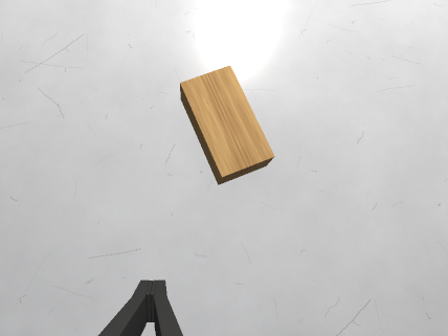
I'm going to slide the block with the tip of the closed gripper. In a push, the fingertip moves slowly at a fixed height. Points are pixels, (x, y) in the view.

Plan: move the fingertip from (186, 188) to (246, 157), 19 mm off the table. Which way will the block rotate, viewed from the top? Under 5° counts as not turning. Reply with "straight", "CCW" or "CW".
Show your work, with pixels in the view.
In the view, it goes mostly right.
The center of mass is at (224, 125). Projected to the push's height, it's at (225, 121).
The push's line passes below the center of mass.
Pushing right, below the center of mass, turns it counterclockwise.
Answer: CCW
